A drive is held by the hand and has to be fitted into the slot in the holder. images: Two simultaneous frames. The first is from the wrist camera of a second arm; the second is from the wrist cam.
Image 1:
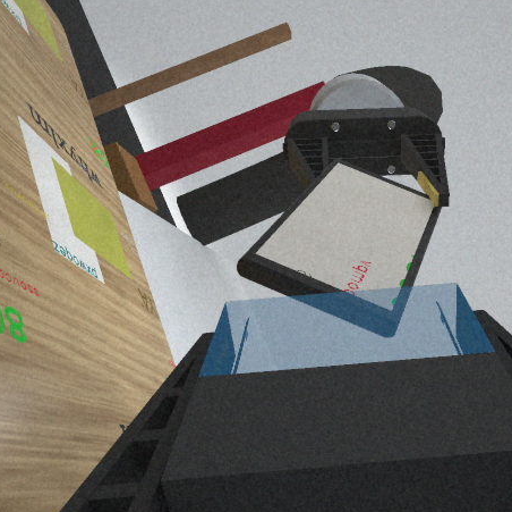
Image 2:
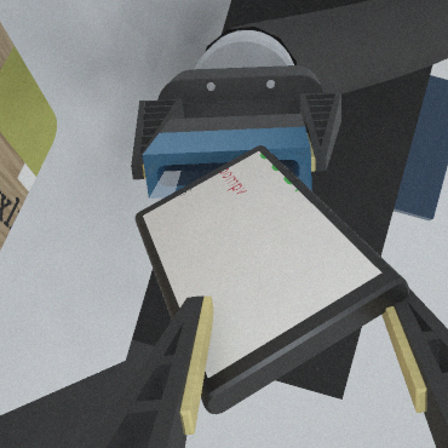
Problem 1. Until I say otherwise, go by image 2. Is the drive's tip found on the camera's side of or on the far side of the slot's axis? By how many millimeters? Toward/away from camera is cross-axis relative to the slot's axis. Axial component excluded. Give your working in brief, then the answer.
Tip at (202,185), slot at (228,173)
Gap along the axis ≈ 15.2 mm
Pushed straight in, it lands at (206,173)
Its miss has a component of 6.5 px away from the camera
Scale that way ≈ 2.55 px/mm
Offset = 6.5 / 2.55 = 2.5 mm
Answer: 2.5 mm to the far side

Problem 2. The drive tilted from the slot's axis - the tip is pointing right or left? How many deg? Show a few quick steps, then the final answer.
Tip at (202,185)
50 mm back along its center line: (246,251)
If it were straight, that would be at (184,241)
The difference has a component of 63.2 px right
At about 3.63 px/mm, that's 63.2 / 3.63 = 17.4 mm
Its rear end leans asin(17.4 / 50) = 20° that way, so its tip points left
Answer: 20 deg left

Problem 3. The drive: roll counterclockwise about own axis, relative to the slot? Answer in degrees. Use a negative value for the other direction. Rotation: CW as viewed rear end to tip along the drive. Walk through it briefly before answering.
Across its tip, its midline runs from (139,221) to (264,151)
Matched to the slot, that would run from (129,197) to (270,174)
So it's rolled about 22° counterclockwise
Answer: 22

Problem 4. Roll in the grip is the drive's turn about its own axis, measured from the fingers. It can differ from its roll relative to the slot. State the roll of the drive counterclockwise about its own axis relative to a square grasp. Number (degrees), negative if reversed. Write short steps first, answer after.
Across its tip, its midline runs from (139,221) to (264,151)
Square in the fingers, that would run from (130,202) to (269,170)
So it's rolled about 18° counterclockwise
Answer: 18
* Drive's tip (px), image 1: (314,299)
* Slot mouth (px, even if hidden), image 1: (343,320)
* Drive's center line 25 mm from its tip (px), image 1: (339,260)
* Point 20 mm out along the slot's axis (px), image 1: (341,289)
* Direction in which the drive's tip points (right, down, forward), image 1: [-0.28, 0.53, -0.80]
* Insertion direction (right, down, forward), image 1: [0.05, 0.43, -0.90]
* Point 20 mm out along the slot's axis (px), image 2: (225,189)
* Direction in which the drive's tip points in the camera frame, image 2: [-0.39, -0.45, 0.81]
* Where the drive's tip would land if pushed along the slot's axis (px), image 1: (314,323)

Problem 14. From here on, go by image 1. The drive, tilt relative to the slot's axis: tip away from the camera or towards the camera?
Away

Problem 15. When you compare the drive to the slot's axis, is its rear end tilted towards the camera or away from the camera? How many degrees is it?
8 deg towards

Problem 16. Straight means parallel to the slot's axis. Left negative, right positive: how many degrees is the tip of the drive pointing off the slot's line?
-19°

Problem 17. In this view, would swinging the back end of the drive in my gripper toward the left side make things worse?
No

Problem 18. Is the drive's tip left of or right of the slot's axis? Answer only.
Left
